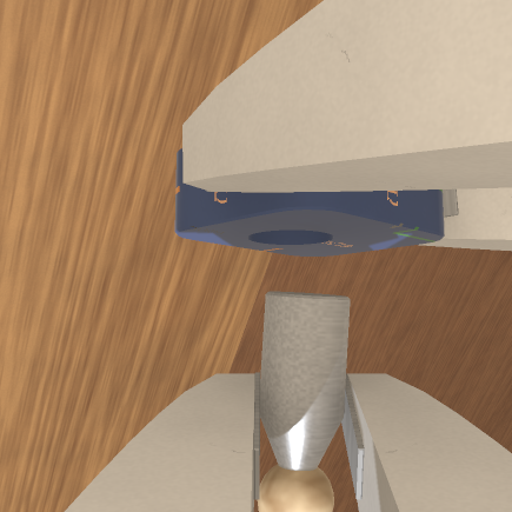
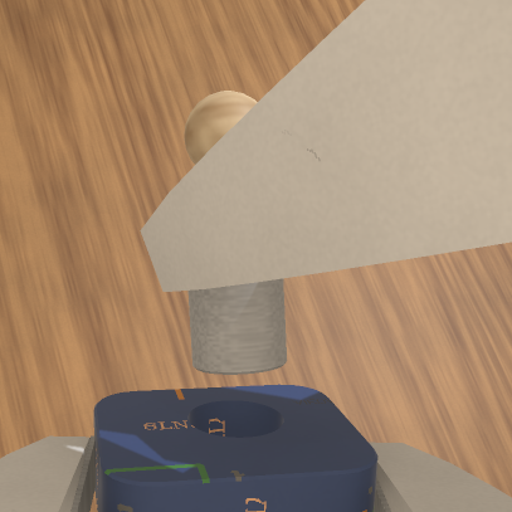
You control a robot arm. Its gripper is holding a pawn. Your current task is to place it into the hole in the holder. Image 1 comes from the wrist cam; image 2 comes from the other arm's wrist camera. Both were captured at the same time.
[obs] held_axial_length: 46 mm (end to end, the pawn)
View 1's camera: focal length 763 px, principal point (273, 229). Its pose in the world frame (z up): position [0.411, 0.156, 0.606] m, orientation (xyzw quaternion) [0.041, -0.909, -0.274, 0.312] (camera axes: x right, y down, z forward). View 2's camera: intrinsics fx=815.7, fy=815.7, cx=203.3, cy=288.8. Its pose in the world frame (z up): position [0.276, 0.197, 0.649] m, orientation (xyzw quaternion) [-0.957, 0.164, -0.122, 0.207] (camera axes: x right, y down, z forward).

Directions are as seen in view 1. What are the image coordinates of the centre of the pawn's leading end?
(307, 294)

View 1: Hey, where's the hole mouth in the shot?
(290, 237)

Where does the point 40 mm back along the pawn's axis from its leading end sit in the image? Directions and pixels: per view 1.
(295, 506)

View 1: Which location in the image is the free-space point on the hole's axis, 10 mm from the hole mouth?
(291, 288)

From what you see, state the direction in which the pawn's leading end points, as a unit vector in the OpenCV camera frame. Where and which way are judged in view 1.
[0.06, -1.00, 0.05]

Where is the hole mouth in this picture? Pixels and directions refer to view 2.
(235, 417)

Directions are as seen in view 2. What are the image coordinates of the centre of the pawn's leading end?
(239, 364)

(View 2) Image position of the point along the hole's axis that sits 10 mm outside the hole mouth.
(237, 364)

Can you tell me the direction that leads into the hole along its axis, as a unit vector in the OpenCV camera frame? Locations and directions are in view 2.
[-0.02, 0.97, 0.23]

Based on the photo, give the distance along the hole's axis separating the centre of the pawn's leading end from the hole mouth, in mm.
11.3 mm

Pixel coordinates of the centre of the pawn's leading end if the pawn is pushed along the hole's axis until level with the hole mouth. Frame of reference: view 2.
(237, 426)

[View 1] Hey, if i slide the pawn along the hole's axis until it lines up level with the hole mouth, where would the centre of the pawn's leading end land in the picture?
(307, 235)

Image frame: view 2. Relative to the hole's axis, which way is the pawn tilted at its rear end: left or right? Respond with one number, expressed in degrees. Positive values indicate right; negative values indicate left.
-5

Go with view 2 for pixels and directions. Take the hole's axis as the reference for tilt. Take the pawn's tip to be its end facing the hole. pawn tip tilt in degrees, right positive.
5

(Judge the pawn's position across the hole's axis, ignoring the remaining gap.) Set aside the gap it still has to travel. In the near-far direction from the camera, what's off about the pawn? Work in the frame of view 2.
It's too near the camera.

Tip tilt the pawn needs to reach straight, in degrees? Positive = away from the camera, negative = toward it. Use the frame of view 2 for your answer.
+7°

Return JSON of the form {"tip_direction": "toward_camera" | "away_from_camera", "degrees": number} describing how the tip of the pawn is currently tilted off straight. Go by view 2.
{"tip_direction": "toward_camera", "degrees": 7}
